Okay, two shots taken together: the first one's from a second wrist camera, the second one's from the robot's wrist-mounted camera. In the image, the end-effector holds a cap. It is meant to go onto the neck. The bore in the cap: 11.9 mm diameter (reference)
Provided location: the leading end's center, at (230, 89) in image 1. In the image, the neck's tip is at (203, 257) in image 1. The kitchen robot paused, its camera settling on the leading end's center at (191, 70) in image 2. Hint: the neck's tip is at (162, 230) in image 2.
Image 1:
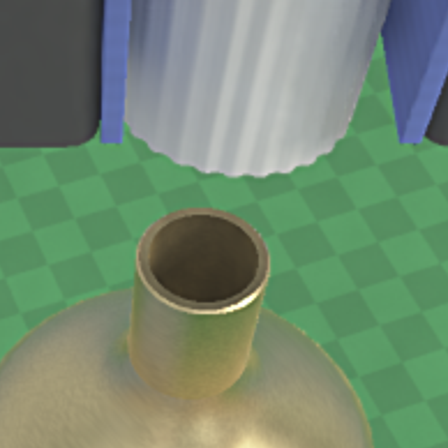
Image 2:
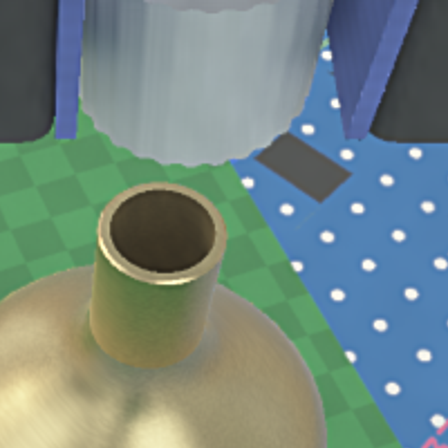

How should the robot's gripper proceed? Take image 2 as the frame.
Tilt the cap's top 2 degrees right and 5 degrees to the far side, pivoting on its leading end. Then guide it straight on.
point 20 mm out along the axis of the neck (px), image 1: (238, 47)
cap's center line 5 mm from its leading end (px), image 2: (198, 11)
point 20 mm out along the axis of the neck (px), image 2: (198, 24)
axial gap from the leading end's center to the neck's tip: 16 mm
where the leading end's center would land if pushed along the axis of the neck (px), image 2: (162, 232)
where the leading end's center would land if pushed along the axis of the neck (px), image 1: (203, 255)
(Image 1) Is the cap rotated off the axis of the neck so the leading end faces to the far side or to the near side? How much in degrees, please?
5 degrees to the near side
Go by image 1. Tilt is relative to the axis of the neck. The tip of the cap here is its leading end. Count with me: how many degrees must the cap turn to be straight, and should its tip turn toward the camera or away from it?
5 degrees, away from the camera.
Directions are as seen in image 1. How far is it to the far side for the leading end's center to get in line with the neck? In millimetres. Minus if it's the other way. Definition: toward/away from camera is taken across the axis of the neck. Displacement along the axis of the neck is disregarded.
0
